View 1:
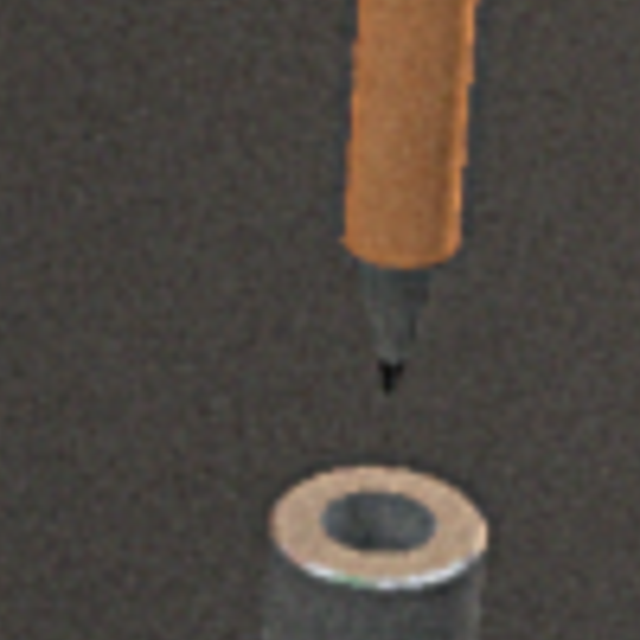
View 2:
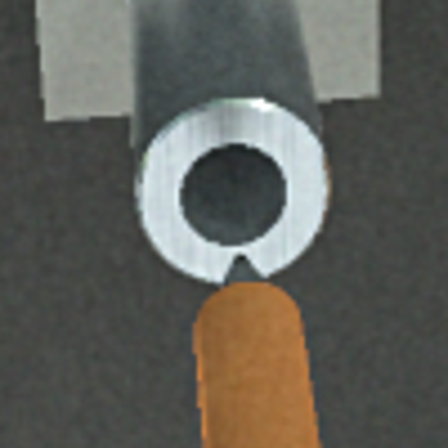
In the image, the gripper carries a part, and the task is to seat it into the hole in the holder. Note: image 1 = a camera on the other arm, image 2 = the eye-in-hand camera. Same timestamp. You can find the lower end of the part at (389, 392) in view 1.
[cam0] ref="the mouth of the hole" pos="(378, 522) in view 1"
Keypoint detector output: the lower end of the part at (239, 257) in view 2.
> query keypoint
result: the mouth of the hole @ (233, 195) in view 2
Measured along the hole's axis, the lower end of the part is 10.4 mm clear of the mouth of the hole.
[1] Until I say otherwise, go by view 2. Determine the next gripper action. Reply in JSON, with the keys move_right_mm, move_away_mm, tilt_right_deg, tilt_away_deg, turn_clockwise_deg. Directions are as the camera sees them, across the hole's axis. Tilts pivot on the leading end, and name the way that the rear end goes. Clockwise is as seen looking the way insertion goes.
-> {"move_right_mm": 0.0, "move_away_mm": -0.2, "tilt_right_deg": 0, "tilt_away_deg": 0, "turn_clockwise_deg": 0}
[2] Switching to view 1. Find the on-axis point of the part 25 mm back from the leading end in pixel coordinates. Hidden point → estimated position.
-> (412, 66)
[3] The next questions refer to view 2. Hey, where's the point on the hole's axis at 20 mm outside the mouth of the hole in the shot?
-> (246, 313)
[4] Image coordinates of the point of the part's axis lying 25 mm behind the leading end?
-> (258, 421)
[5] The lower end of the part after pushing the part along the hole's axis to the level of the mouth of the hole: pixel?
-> (233, 198)
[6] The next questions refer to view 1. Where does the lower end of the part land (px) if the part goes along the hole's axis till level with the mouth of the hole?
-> (379, 520)
